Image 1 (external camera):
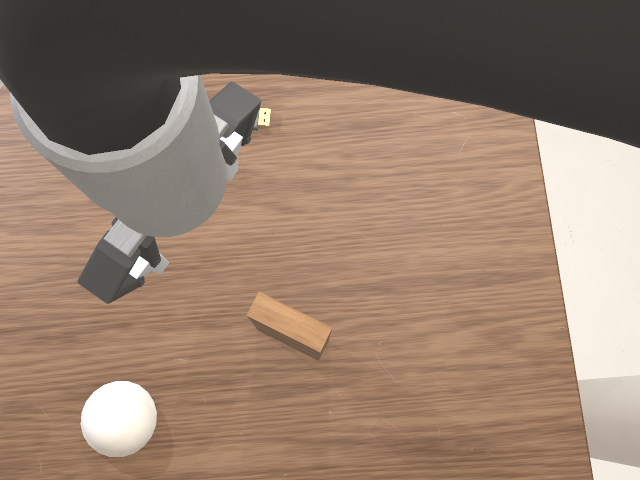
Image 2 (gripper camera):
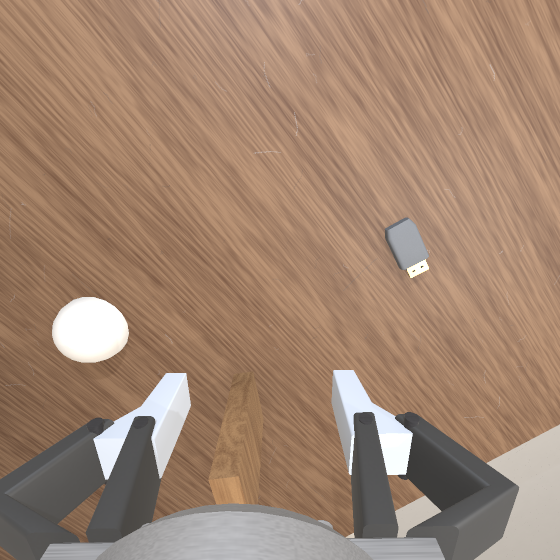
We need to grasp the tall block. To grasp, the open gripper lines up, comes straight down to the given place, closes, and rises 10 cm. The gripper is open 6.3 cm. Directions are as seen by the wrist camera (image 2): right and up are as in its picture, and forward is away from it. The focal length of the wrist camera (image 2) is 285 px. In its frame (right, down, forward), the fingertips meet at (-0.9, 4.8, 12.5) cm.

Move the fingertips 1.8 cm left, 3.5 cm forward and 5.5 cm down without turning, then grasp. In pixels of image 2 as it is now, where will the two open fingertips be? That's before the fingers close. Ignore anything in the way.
(176, 464) and (288, 462)

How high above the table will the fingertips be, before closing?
8.3 cm

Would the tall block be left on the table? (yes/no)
no

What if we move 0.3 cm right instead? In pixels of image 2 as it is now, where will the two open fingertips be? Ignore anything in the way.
(195, 390) and (338, 387)

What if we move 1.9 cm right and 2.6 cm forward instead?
(239, 371) and (358, 368)

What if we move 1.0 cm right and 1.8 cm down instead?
(210, 431) and (353, 429)

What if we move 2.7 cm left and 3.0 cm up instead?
(127, 321) and (270, 318)

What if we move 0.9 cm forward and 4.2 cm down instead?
(194, 471) and (328, 469)

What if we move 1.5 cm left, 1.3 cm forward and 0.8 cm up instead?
(167, 363) and (296, 361)
